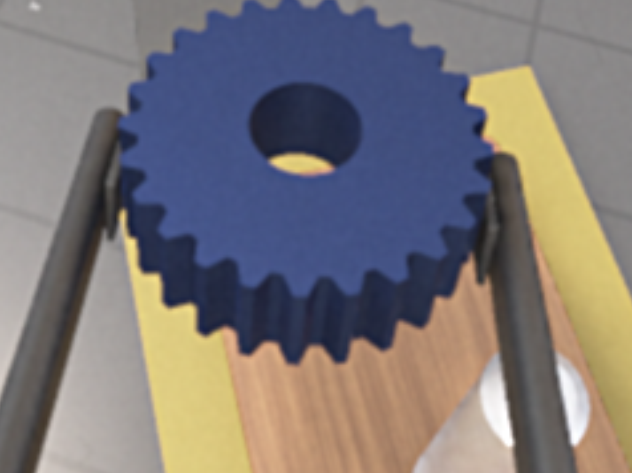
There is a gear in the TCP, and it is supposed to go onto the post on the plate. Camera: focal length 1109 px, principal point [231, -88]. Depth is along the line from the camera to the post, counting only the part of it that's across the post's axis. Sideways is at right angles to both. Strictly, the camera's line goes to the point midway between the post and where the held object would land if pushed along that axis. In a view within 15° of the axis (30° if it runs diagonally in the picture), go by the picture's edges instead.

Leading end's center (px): [298, 199]
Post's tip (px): [538, 393]
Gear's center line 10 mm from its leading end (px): [303, 149]
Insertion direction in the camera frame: [-0.01, 0.60, 0.80]
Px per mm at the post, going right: 9.1
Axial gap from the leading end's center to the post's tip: 7 mm
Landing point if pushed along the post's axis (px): [295, 218]
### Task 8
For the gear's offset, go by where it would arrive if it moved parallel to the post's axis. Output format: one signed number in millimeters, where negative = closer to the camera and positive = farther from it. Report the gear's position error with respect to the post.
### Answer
5
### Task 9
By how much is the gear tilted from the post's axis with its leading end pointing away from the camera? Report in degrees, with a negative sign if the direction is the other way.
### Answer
-11.3
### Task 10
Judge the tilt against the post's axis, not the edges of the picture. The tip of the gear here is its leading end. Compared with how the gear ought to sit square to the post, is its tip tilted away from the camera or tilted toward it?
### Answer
Toward it
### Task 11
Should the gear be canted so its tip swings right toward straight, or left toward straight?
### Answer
Left
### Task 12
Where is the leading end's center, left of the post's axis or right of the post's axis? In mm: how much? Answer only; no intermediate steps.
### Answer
Left, 35 mm
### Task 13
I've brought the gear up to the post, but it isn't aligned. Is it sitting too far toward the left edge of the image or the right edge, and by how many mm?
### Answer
The left edge, 35 mm
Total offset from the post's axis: 35 mm
